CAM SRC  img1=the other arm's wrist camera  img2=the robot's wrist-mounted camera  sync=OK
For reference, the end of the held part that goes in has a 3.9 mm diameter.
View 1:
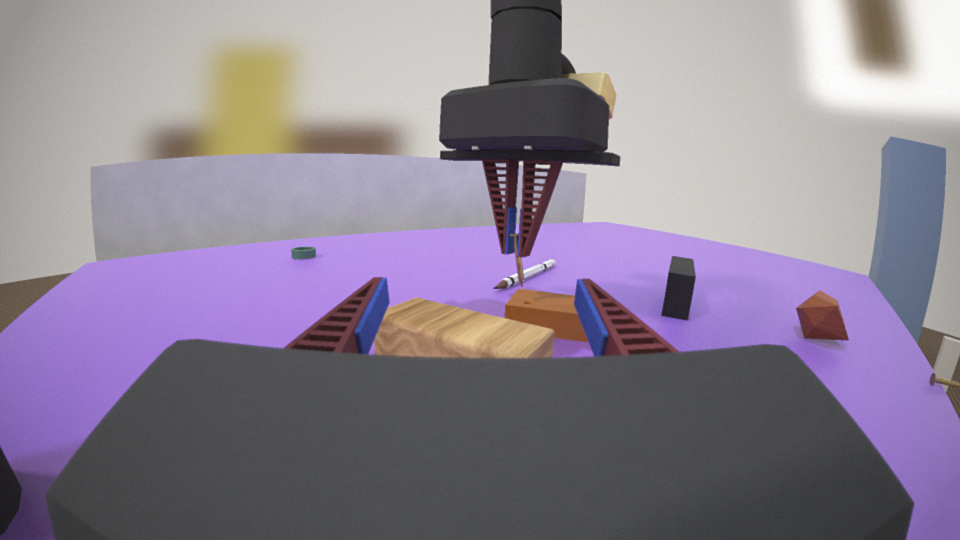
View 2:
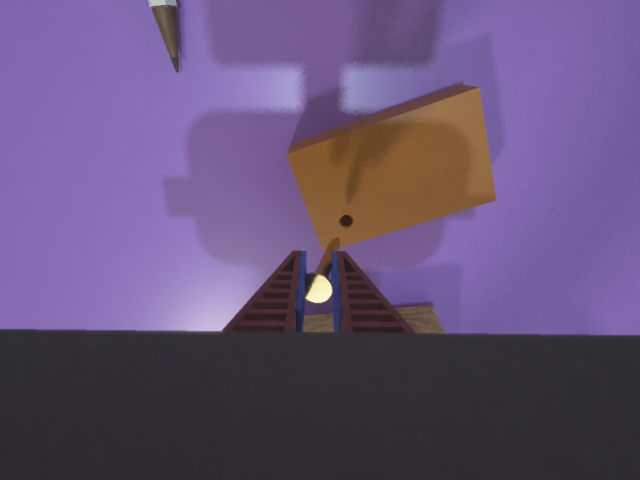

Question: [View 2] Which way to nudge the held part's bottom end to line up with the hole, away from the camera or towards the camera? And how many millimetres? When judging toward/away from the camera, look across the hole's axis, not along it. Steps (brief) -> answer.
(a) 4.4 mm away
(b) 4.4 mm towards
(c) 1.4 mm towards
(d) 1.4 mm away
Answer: View 2: leading end at (337, 237), hole at (346, 221)
View 1: leading end at (522, 287), hole at (527, 302)
Let g be the gap along the axis, d the offset away from view 2's camera, and s the offset to the right in view 2
s ≈ -3.6 mm
In view 2 it looks 4.8 mm out along the axis: 0.38 g + 0.92 d + 0.03 s = 4.8
In view 1 it looks 9.0 mm out along the axis: 0.95 g - 0.29 d - 0.1 s = 9.0
Solving: g = 9.5 mm, d = 1.4 mm
=> c
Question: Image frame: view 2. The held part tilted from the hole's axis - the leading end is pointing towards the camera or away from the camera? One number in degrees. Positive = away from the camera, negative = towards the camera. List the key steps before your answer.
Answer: Leading end at (337, 237)
30 mm back along its center line: (317, 283)
If it were straight, that would be at (342, 285)
The difference has a component of 3.3 px towards the camera
At about 3.29 px/mm, that's 3.3 / 3.29 = 1.0 mm
Its rear end leans asin(1.0 / 30) = 2° that way, so its leading end points away from the camera
=> 2
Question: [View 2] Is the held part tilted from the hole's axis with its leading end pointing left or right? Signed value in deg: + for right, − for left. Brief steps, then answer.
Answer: Leading end at (337, 237)
30 mm back along its center line: (317, 283)
If it were straight, that would be at (342, 285)
The difference has a component of 24.6 px left
At about 3.82 px/mm, that's 24.6 / 3.82 = 6.4 mm
Its rear end leans asin(6.4 / 30) = 12° that way, so its leading end points right
=> 12
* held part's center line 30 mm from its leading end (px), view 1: (516, 238)
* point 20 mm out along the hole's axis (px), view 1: (529, 270)
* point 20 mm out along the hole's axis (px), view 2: (350, 246)
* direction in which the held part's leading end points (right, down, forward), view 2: [0.23, -0.41, 0.88]
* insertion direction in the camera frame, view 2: [0.01, -0.43, 0.90]
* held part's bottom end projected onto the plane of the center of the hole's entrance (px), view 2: (336, 226)
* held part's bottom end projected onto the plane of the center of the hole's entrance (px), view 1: (520, 302)
